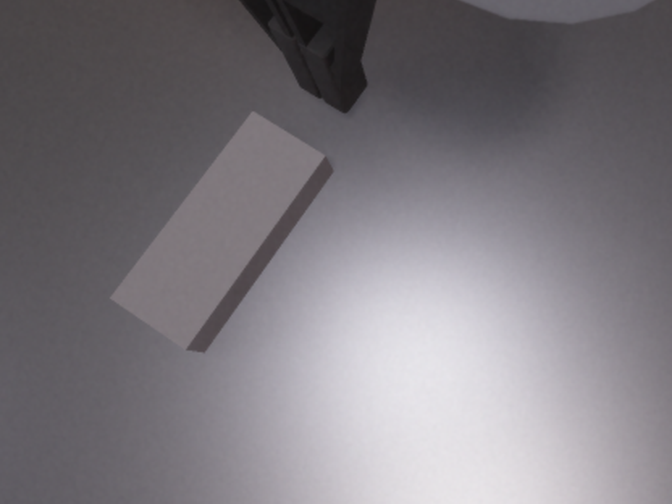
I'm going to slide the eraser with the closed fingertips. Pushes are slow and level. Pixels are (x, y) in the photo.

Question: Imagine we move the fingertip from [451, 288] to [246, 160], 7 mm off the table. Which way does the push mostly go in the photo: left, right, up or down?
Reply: left

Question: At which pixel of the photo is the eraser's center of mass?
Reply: [228, 230]

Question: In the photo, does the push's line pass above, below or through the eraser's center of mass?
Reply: Above it

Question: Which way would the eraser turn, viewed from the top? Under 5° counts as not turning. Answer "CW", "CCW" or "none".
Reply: CCW
